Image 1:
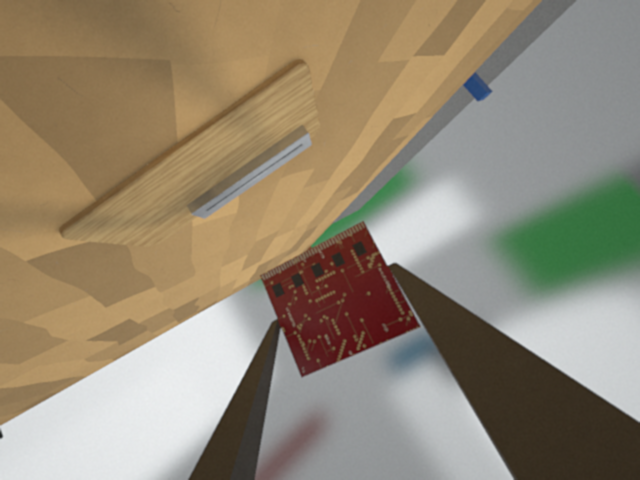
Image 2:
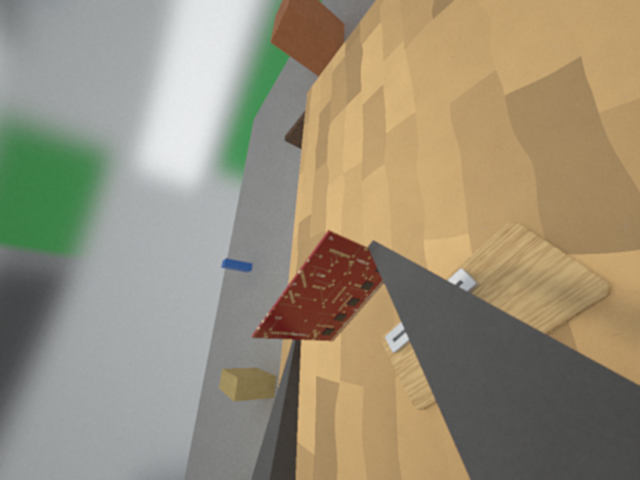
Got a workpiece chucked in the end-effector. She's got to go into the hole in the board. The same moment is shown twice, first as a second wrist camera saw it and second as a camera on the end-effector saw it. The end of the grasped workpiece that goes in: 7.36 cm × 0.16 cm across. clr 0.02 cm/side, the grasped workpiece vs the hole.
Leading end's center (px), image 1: (309,249)
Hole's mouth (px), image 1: (254,178)
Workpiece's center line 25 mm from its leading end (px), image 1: (327,286)
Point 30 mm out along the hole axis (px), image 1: (279,216)
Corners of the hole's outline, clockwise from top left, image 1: (206,210), (300,145), (301,146), (208,211)
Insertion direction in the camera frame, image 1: [-0.55, -0.82, 0.15]
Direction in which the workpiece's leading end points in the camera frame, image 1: [-0.42, -0.88, 0.22]
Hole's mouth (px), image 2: (424,313)
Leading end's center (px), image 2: (364,304)
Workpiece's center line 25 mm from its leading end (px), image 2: (340,298)
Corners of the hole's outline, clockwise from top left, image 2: (393,338), (459,281), (461,283), (394,341)
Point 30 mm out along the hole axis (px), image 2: (398,310)
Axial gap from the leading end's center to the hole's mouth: 56 mm
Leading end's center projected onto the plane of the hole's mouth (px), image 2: (416,311)
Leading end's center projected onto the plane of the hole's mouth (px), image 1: (262,177)
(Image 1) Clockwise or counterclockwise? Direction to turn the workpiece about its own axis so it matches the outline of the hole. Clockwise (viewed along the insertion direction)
Clockwise
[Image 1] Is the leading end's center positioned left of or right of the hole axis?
Right
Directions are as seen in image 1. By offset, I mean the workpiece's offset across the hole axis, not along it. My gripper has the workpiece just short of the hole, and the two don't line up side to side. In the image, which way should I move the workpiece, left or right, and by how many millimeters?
Left, 5 mm
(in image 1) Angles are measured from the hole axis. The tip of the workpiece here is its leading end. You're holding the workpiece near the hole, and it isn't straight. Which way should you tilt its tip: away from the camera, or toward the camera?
toward
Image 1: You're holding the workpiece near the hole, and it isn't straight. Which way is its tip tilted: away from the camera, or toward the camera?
away
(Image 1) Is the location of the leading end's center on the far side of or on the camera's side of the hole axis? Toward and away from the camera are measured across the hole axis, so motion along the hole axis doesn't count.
Far side
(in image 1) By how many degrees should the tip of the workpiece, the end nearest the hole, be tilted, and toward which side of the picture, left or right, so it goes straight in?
8° to the left
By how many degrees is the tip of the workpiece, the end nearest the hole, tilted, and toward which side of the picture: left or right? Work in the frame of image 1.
8° to the right
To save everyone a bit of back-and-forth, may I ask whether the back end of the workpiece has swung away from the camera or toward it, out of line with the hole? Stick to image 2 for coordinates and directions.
Toward
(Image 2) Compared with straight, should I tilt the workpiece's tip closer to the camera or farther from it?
Closer to the camera.
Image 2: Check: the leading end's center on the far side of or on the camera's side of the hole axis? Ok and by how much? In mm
7 mm to the far side
